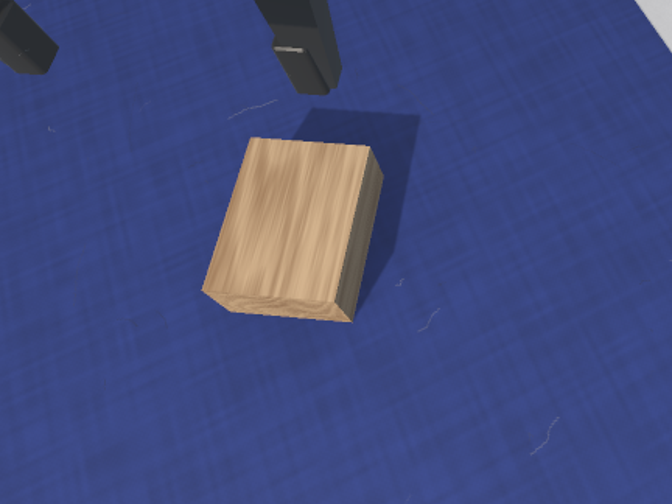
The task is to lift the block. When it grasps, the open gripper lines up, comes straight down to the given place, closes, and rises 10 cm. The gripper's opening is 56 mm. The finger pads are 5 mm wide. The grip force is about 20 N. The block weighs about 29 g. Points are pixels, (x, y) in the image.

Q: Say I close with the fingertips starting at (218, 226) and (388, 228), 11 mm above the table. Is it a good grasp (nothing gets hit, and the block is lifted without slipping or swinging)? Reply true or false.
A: true
